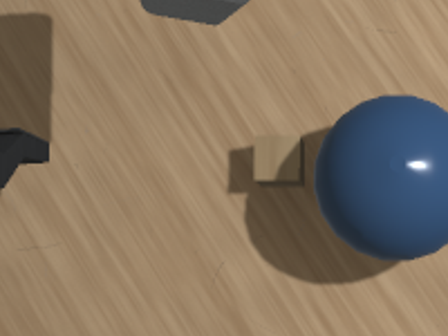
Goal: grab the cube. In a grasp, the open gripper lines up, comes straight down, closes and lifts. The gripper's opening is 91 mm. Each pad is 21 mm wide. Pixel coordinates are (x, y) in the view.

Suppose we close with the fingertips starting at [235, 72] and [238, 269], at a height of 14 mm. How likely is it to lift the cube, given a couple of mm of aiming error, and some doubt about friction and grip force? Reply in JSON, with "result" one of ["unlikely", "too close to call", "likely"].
{"result": "too close to call"}
